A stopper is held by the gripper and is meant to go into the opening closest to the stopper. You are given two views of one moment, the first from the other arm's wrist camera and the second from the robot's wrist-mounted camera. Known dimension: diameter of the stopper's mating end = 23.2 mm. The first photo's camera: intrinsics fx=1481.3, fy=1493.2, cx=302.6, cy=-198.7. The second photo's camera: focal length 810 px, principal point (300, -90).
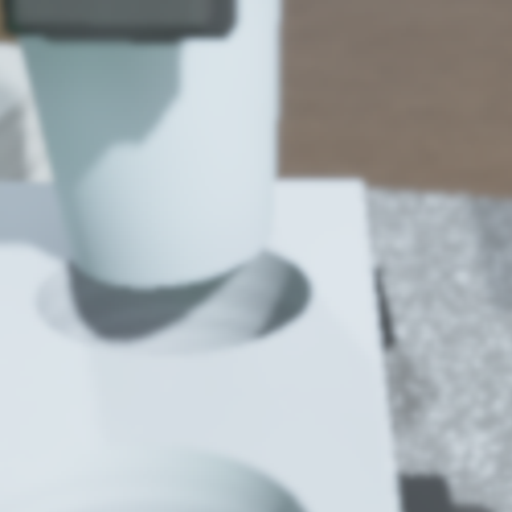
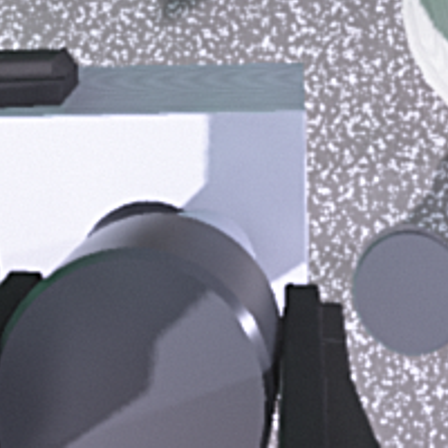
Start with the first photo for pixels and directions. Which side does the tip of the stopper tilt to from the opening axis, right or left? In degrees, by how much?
Right, 5 degrees
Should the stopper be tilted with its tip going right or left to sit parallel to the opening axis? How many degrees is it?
Left, 5 degrees
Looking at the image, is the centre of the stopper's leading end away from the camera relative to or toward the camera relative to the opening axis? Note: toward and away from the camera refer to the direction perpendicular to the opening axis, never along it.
Away
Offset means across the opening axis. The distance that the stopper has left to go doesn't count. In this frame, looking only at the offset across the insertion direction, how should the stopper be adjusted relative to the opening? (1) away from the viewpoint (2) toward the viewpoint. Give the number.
2
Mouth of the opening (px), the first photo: (175, 291)
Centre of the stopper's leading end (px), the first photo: (172, 237)
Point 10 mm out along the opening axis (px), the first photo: (174, 174)
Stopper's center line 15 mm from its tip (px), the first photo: (154, 76)
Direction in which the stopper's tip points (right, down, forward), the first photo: [0.09, 0.98, 0.15]
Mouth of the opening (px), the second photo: (147, 270)
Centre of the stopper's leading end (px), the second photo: (200, 266)
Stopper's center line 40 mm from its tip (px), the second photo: (137, 383)
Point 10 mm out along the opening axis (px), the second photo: (135, 298)
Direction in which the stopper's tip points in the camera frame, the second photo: [0.06, 0.10, 0.99]
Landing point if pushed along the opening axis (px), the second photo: (201, 263)
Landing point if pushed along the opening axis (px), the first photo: (172, 249)
